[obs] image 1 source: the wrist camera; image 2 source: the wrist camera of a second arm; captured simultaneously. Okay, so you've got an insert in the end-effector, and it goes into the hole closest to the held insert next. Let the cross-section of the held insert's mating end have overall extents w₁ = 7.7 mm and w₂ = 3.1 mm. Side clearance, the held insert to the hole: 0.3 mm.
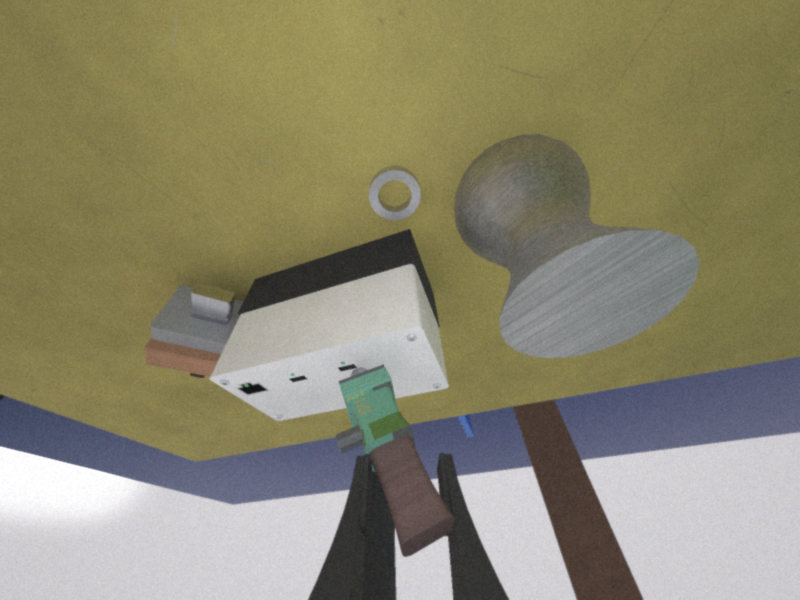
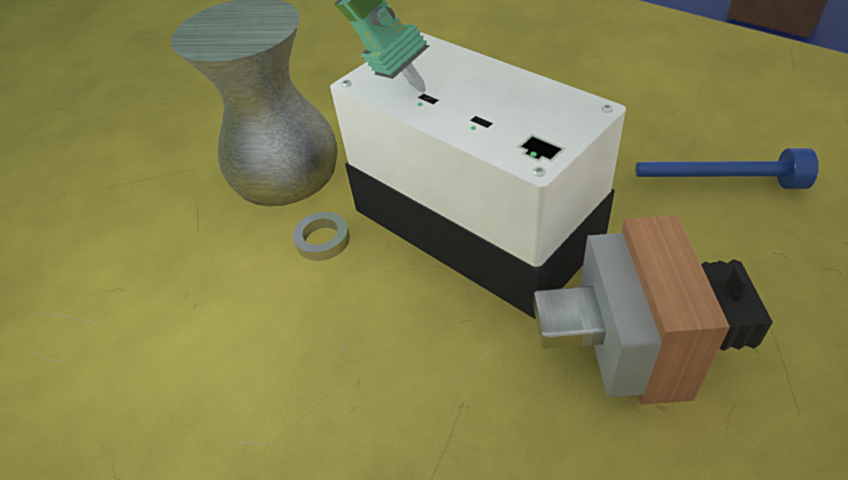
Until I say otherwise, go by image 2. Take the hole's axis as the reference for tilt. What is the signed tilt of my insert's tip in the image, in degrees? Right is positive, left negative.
27°

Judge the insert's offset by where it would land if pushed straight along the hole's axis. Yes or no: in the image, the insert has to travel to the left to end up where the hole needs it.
No

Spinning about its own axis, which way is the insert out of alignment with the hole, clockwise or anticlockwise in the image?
It's out clockwise.

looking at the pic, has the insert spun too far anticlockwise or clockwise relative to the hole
clockwise

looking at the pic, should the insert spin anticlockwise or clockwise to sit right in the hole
anticlockwise

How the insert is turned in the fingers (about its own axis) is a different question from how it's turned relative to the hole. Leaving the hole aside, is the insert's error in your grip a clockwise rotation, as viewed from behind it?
No

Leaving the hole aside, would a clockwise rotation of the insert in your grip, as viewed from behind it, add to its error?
No

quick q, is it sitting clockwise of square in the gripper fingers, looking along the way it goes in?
no

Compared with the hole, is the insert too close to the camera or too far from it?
Too far

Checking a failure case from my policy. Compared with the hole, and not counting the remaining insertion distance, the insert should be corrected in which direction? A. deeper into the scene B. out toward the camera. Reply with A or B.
B

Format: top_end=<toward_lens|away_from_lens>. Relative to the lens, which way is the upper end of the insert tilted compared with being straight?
top_end=away_from_lens

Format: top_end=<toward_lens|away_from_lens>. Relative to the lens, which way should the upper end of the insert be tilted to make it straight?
top_end=toward_lens

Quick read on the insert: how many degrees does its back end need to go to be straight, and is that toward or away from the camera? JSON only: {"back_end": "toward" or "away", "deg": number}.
{"back_end": "toward", "deg": 10}
